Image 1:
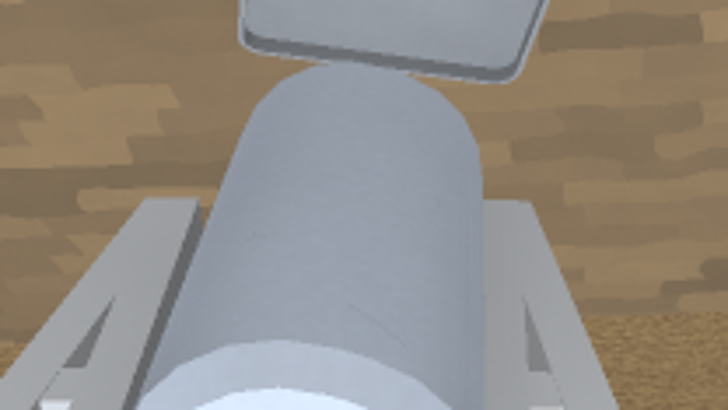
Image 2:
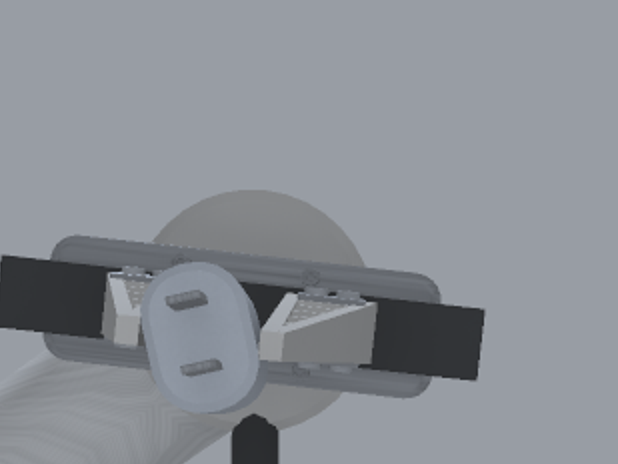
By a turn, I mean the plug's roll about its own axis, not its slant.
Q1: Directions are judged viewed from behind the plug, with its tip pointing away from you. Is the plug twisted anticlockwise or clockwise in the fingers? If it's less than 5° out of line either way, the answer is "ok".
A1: clockwise
